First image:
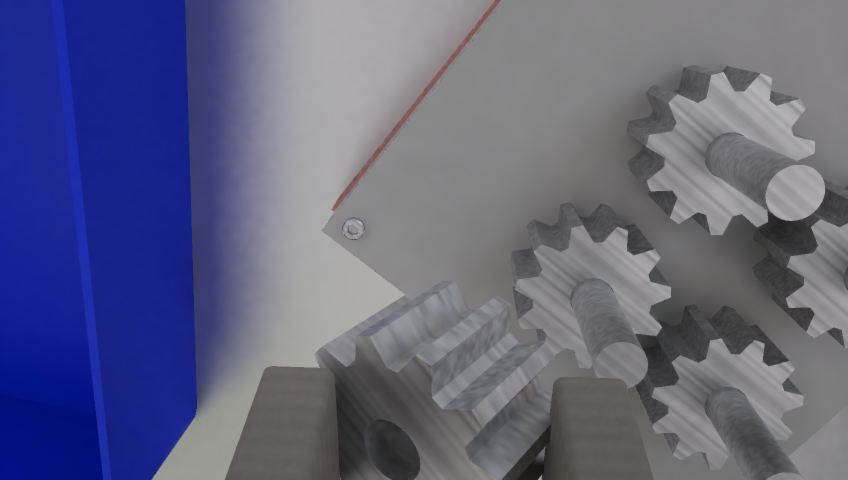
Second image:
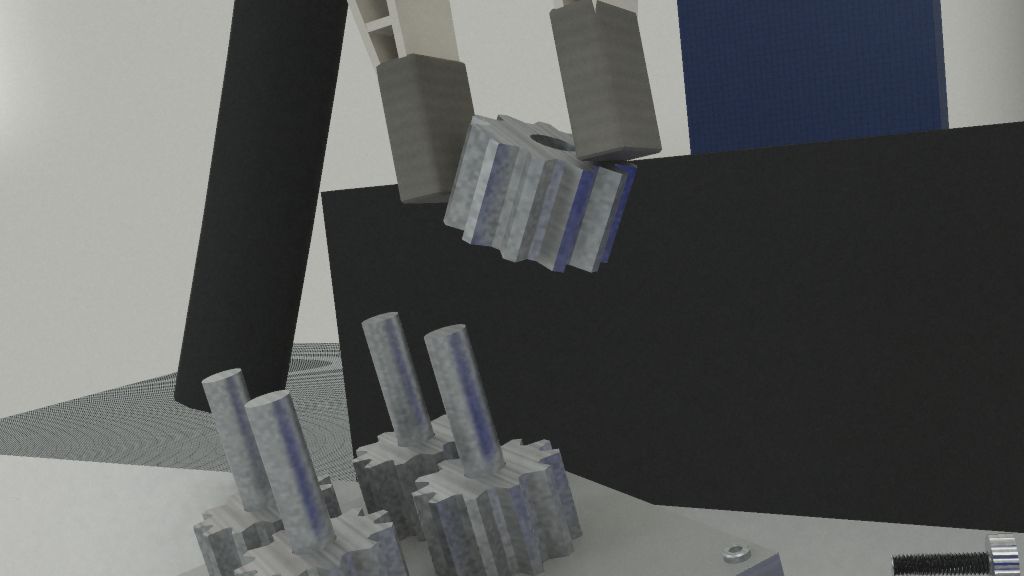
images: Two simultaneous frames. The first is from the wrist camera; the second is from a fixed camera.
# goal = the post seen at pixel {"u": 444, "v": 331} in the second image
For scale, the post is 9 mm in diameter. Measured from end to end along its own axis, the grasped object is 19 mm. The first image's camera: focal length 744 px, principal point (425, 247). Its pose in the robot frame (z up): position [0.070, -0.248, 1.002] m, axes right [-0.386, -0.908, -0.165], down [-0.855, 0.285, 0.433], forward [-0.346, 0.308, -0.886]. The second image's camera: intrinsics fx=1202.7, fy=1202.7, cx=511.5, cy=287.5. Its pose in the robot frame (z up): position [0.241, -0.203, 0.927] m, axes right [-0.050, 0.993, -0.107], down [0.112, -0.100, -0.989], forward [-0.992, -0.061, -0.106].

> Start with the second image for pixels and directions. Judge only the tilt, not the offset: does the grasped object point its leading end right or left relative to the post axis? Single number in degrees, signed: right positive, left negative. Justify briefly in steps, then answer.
Leading end at (525, 238)
10 mm back along its center line: (539, 189)
If it were straight, that would be at (511, 188)
The difference has a component of 26.2 px right
At about 5.28 px/mm, that's 26.2 / 5.28 = 5.0 mm
Its rear end leans asin(5.0 / 10) = 30° that way, so its leading end points left
So: -30
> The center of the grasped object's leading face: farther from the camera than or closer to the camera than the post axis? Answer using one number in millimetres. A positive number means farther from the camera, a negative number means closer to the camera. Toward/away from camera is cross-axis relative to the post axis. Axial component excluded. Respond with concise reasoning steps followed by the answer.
The second image: leading end at (525, 238), post at (444, 331)
The first image: leading end at (469, 383), post at (621, 366)
Let g be the gap along the axis, d the offset away from the second image's camera, and s the offset to the right in the second image
s ≈ 20.5 mm
In the second image it looks 12.7 mm out along the axis: 0.98 g + 0.2 d - 0.01 s = 12.7
In the first image it looks -5.5 mm out along the axis: 0.48 g + 0.87 d + 0.05 s = -5.5
Solving: g = 16.6 mm, d = -16.6 mm
So: -16.6
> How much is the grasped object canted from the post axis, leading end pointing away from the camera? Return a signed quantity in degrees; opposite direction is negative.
12
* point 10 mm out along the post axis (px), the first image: (633, 395)
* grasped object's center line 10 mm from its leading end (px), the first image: (431, 416)
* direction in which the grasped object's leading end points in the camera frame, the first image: [0.57, -0.32, 0.76]
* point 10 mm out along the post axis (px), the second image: (431, 285)
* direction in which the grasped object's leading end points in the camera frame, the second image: [-0.27, 0.91, 0.33]
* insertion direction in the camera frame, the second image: [0.26, 0.95, 0.18]
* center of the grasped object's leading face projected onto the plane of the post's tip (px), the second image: (548, 320)
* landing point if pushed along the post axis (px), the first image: (469, 336)
